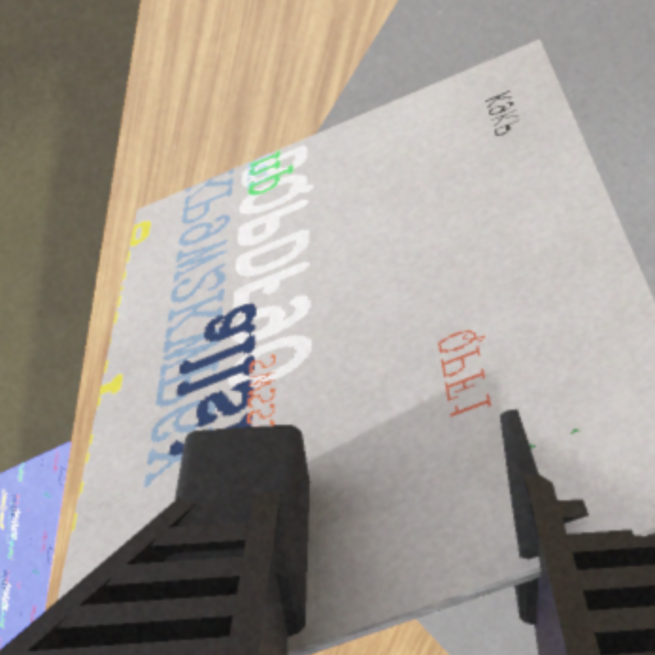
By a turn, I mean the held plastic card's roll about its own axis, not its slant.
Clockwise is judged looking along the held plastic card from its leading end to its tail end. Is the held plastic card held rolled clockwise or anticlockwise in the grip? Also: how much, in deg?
clockwise, 19°

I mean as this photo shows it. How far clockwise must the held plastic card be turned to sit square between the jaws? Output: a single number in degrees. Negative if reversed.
+19

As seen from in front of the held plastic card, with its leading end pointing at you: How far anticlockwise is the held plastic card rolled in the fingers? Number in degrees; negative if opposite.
-19
